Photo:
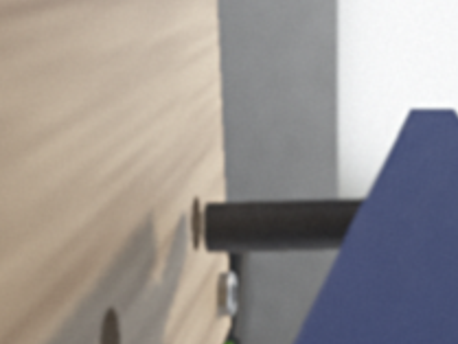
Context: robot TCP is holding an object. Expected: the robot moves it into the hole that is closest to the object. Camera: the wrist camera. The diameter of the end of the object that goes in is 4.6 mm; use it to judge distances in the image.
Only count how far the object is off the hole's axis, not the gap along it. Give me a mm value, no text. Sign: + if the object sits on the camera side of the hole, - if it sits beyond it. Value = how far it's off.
5
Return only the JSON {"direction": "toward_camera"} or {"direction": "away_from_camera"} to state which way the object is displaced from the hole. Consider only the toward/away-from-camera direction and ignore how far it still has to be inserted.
{"direction": "toward_camera"}
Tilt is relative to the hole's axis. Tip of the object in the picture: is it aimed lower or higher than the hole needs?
lower
